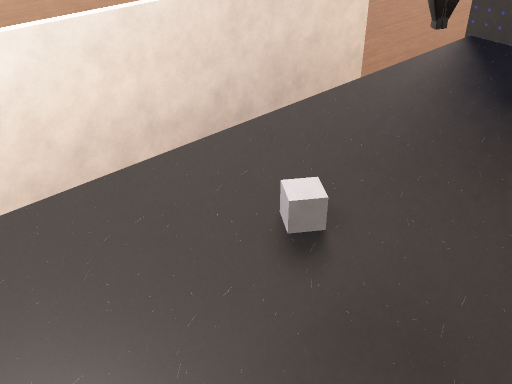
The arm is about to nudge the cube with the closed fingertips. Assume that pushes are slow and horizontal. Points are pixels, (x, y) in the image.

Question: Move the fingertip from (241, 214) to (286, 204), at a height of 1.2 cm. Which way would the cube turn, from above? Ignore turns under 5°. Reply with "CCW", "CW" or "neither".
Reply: CW
